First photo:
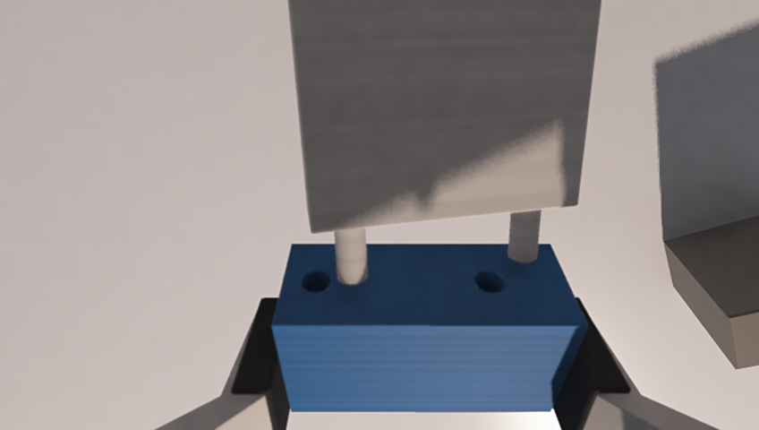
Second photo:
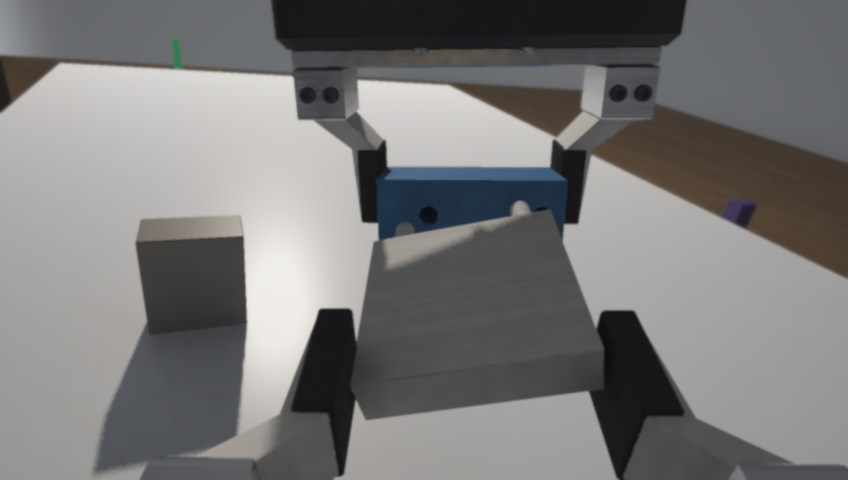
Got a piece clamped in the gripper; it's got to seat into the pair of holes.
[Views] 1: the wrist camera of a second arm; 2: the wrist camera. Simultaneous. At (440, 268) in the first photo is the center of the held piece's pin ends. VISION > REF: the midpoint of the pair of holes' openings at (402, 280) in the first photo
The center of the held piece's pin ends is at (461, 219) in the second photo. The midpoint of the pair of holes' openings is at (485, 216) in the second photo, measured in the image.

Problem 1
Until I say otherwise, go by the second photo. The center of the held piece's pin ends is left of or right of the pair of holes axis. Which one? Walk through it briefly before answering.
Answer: Tip at (461, 219), pair of holes at (485, 216)
Gap along the axis ≈ 3.6 mm
Pushed straight in, it lands at (461, 216)
Its miss has a component of 23.9 px left
Scale that way ≈ 2.88 px/mm
Offset = 23.9 / 2.88 = 8.3 mm
=> Left
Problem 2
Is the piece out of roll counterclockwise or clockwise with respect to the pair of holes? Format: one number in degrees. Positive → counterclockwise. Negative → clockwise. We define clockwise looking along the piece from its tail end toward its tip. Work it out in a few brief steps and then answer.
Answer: Across its tip, its midline runs from (396, 230) to (528, 206)
Matched to the pair of holes, that would run from (394, 219) to (528, 218)
So it's rolled about 12° counterclockwise
=> 12
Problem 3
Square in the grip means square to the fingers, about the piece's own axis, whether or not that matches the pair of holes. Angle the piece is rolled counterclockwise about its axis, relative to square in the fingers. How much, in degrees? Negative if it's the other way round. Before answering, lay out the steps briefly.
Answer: Across its tip, its midline runs from (396, 230) to (528, 206)
Square in the fingers, that would run from (394, 218) to (528, 219)
So it's rolled about 13° counterclockwise
=> 13
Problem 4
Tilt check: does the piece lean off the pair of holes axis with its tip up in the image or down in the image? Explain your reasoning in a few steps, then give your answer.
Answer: Tip at (461, 219)
50 mm back along its center line: (470, 321)
If it were straight, that would be at (465, 267)
The difference has a component of 57.1 px down in the image
At about 3.69 px/mm, that's 57.1 / 3.69 = 15.5 mm
Its tail end leans asin(15.5 / 50) = 18° that way, so its tip points up in the image
=> Up
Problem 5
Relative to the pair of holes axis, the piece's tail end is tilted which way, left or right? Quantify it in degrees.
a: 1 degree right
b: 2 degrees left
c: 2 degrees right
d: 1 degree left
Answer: c
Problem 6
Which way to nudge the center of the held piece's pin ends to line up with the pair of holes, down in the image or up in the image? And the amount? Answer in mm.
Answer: Up, 0.3 mm
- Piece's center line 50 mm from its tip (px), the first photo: (443, 24)
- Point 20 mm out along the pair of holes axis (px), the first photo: (406, 210)
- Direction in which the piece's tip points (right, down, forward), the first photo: [0.03, 0.94, 0.33]
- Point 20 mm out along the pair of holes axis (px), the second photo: (489, 231)
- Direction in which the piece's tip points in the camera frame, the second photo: [0.01, -0.56, 0.83]
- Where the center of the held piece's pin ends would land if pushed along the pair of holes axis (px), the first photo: (439, 279)
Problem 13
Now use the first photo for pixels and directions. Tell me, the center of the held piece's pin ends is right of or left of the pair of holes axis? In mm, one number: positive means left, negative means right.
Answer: -8.2
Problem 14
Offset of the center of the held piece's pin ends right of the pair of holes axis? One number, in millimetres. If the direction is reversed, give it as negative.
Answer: 8.2
